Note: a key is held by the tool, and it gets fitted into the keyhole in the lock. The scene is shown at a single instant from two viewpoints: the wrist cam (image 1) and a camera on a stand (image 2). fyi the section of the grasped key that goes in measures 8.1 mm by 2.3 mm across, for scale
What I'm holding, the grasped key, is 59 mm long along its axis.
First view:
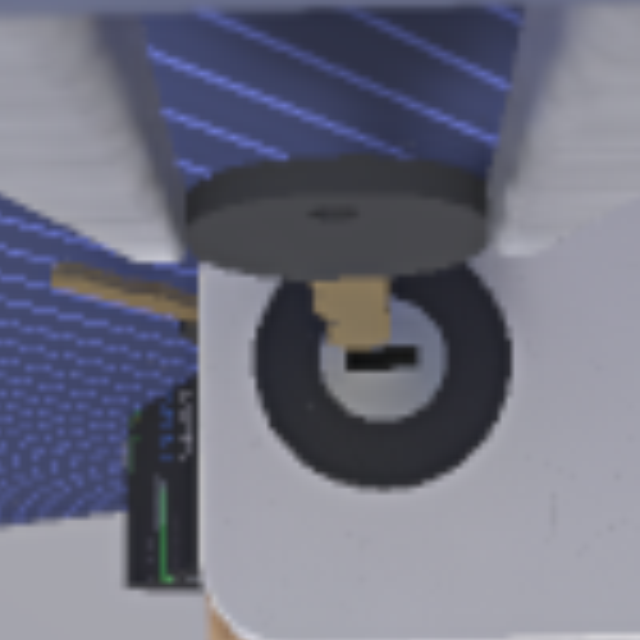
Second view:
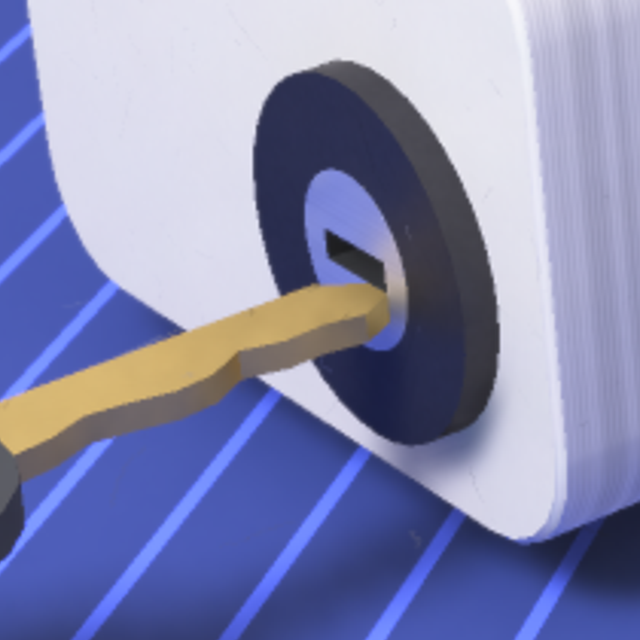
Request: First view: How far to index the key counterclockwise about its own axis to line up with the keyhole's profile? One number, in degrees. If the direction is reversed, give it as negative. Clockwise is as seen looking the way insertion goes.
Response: 0

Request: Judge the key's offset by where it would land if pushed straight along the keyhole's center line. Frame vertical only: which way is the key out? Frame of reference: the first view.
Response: Toward the top

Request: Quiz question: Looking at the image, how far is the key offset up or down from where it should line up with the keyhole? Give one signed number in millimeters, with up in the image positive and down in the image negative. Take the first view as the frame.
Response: +2.2 mm

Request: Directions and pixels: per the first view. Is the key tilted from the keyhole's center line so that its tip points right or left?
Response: right

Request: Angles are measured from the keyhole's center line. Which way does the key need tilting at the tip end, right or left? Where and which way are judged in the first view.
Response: Left

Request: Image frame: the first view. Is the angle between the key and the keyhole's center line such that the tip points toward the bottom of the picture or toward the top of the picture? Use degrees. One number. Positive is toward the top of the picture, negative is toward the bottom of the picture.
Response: 0

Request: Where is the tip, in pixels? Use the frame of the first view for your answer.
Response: [354, 338]

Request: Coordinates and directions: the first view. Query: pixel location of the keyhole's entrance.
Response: [382, 358]

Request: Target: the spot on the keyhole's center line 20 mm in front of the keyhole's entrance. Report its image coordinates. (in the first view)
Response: [386, 315]

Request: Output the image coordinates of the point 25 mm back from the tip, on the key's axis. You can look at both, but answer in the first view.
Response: [346, 281]

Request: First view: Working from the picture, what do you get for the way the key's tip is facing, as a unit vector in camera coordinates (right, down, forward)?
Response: [0.05, 0.30, 0.95]

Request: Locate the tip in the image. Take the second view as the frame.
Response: [379, 302]

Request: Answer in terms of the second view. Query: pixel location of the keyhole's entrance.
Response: [355, 260]

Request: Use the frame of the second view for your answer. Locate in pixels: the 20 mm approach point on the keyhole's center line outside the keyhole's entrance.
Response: [113, 345]

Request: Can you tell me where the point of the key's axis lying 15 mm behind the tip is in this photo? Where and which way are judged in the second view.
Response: [203, 369]

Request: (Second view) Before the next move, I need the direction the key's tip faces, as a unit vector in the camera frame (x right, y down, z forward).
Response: [0.74, -0.31, 0.60]

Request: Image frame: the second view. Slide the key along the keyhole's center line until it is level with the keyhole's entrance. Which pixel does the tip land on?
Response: [381, 302]

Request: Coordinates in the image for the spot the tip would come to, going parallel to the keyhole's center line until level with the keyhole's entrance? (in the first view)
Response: [354, 339]

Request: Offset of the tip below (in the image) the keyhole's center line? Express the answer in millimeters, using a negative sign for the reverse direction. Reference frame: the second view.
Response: 3.5

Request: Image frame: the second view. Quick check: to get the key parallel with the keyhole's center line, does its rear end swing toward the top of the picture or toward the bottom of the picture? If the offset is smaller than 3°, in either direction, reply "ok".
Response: ok
